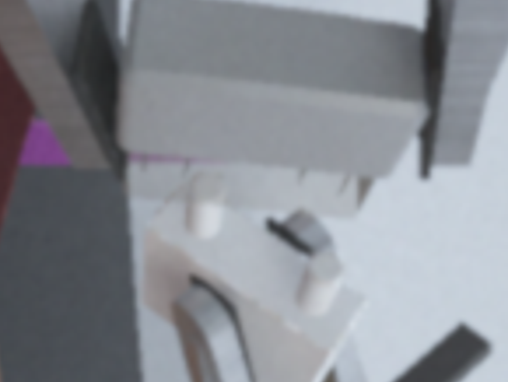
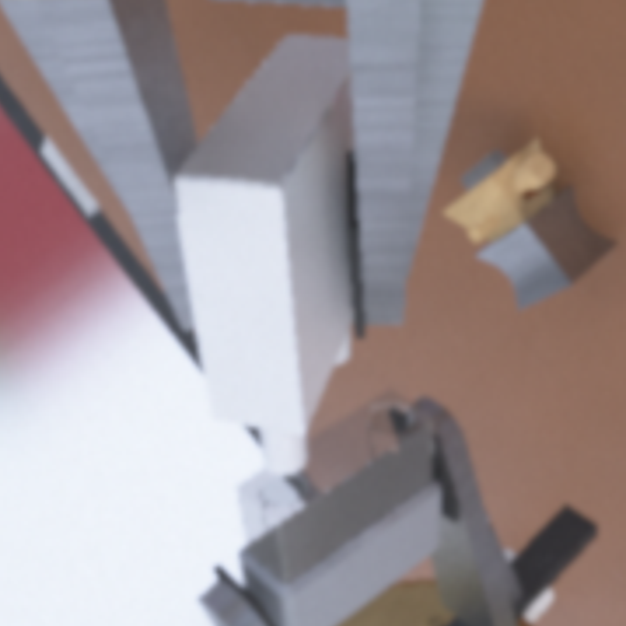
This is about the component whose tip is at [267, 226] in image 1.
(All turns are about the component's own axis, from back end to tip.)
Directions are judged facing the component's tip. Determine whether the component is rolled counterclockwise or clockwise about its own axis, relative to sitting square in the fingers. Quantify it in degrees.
Counterclockwise, 14.5°
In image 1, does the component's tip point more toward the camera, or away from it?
Toward
